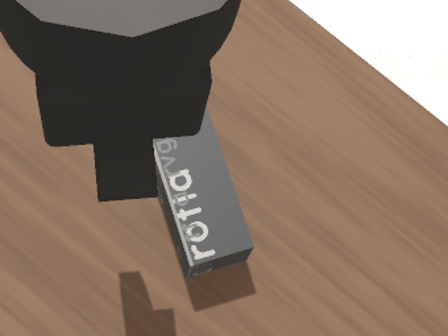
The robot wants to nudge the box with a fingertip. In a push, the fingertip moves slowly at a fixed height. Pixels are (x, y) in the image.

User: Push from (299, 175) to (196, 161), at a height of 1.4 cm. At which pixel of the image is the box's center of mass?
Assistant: (196, 194)

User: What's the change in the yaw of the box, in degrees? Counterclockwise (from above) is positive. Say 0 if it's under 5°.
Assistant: 25
